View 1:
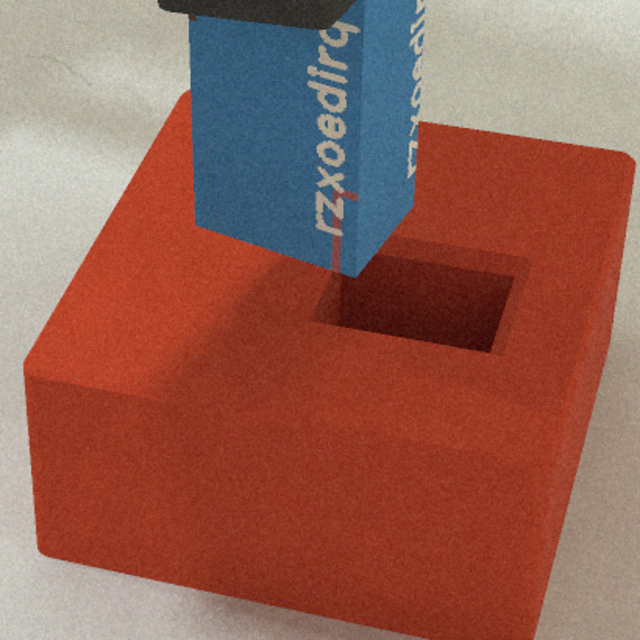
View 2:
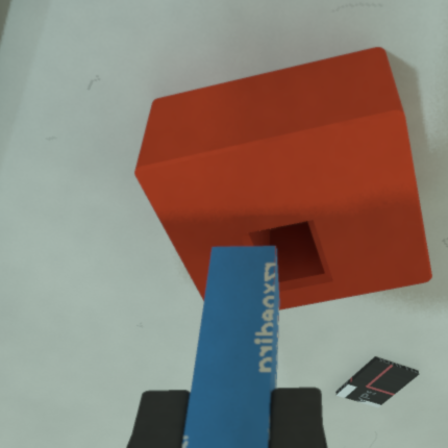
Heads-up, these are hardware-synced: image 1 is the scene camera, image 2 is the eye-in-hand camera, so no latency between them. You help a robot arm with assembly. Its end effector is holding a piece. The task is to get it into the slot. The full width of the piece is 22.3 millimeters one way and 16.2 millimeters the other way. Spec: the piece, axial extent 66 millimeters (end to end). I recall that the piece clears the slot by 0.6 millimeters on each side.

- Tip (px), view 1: [304, 219]
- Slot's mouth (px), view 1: [414, 287]
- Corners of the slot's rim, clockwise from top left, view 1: [342, 235], [516, 264], [490, 343], [309, 311]
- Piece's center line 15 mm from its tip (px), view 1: [305, 120]
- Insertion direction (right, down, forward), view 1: [0.03, 0.77, 0.63]
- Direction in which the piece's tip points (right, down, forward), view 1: [0.04, 0.75, 0.66]
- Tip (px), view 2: [247, 273]
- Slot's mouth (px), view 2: [288, 259]
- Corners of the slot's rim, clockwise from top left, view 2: [248, 238], [307, 225], [325, 278], [270, 289]
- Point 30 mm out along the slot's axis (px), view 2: [291, 347]
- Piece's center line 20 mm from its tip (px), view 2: [241, 338]
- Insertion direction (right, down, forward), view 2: [-0.04, -0.62, 0.78]
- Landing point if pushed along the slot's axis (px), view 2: [248, 235]
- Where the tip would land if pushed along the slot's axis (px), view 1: [302, 307]
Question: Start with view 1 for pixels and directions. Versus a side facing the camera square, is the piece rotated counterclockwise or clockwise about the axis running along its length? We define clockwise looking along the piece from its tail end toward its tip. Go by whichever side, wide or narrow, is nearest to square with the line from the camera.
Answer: Clockwise
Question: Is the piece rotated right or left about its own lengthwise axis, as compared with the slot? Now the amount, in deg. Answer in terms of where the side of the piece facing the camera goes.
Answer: 13° left
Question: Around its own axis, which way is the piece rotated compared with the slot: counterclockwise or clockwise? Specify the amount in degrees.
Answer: 13° clockwise
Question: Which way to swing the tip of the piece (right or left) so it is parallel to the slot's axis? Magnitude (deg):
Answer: 1° left
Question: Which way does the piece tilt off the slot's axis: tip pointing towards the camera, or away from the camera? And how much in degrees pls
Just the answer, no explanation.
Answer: 3° away
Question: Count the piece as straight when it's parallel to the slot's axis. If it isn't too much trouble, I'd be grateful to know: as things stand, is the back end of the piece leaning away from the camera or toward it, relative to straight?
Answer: Toward
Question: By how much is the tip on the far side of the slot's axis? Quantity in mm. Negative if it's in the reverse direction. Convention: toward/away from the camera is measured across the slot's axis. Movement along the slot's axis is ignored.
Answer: -5.4
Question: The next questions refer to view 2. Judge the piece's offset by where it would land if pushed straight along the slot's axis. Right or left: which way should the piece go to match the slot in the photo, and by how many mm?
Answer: Right, 11.3 mm
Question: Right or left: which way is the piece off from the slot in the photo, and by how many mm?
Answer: Left, 11.3 mm
